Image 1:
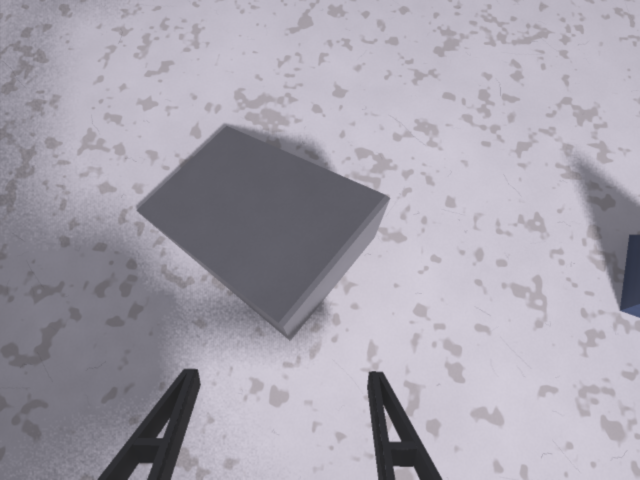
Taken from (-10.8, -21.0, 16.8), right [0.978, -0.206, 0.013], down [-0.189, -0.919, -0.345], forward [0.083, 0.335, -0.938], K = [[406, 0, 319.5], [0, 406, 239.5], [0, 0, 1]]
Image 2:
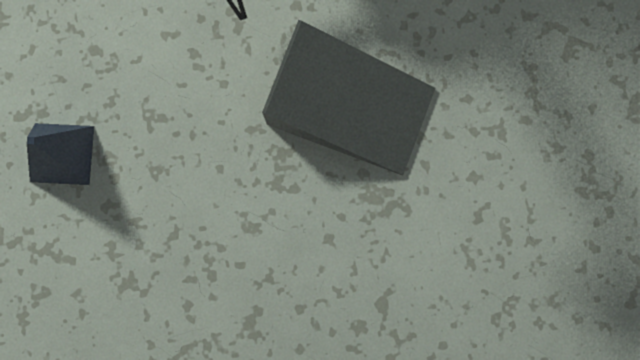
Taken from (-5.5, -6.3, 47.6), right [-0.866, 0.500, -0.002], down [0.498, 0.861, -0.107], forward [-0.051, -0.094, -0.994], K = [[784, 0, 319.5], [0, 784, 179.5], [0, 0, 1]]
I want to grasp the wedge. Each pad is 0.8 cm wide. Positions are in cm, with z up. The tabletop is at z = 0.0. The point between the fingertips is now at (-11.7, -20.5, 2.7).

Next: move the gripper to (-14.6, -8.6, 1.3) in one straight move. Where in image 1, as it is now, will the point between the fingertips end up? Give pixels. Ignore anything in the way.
(177, 121)

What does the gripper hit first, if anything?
The wedge

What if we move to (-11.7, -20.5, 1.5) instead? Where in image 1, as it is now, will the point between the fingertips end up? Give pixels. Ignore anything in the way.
(286, 378)

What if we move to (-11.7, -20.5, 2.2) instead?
(285, 378)

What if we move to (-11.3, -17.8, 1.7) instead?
(283, 302)

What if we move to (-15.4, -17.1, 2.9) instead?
(159, 299)

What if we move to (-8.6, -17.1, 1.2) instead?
(349, 273)

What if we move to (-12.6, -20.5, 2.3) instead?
(258, 384)
